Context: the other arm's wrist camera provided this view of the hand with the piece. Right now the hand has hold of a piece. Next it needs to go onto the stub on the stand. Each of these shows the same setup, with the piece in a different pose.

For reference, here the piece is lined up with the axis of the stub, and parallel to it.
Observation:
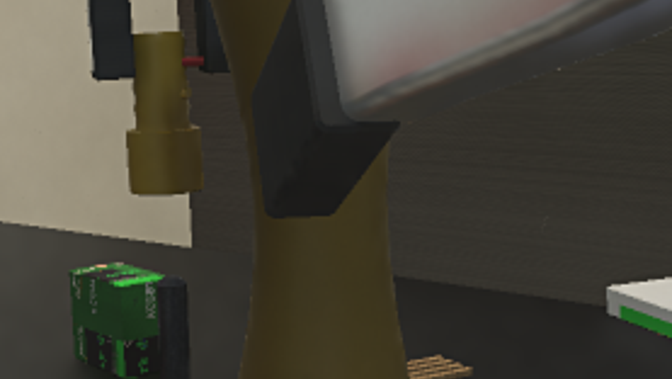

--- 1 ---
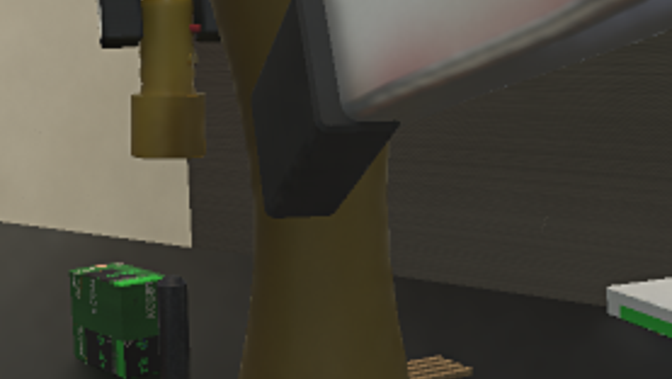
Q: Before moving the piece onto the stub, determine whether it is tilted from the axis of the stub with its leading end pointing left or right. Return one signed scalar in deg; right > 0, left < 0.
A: -2.8
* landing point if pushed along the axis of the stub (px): (175, 274)
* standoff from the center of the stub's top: 26.9 mm

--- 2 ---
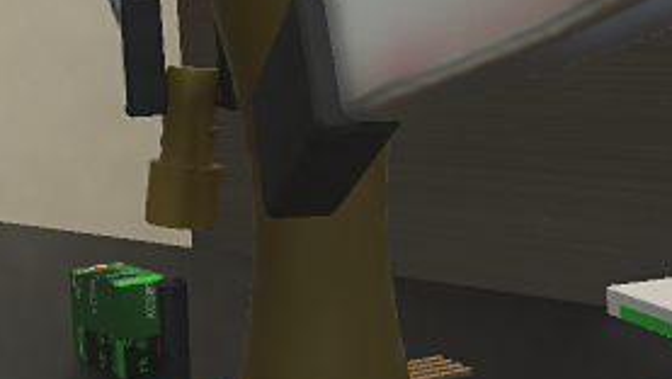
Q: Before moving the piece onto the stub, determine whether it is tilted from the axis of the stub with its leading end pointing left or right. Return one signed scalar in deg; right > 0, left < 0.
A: -7.9
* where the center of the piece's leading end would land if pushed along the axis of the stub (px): (183, 273)
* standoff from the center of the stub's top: 11.4 mm
